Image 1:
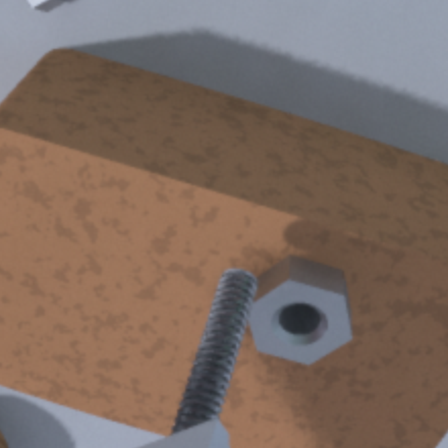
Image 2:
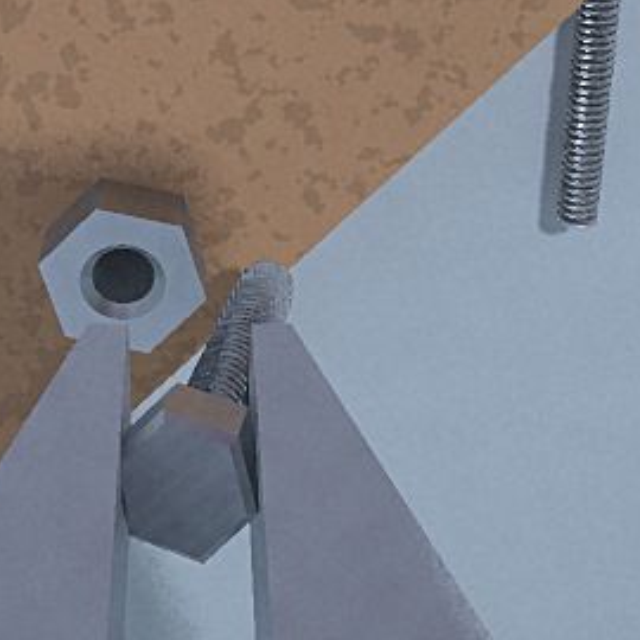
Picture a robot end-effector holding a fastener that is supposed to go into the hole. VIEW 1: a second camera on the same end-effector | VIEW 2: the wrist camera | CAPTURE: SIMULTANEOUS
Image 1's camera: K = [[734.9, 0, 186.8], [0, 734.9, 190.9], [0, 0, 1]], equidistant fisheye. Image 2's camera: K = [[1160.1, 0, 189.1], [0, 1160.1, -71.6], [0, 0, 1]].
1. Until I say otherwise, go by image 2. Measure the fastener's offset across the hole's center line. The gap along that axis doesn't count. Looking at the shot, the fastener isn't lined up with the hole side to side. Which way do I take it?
Left

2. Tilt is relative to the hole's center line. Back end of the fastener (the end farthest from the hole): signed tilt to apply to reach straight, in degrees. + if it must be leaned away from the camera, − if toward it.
16°

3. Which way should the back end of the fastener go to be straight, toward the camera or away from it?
Away from the camera, by 16°.

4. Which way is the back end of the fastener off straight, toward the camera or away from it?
Toward the camera, by 16°.

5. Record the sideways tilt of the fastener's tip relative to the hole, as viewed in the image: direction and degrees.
Right, 11°

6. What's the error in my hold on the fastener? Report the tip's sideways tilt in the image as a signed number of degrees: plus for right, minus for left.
11°

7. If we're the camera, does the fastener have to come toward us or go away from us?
away from us

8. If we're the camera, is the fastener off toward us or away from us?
toward us
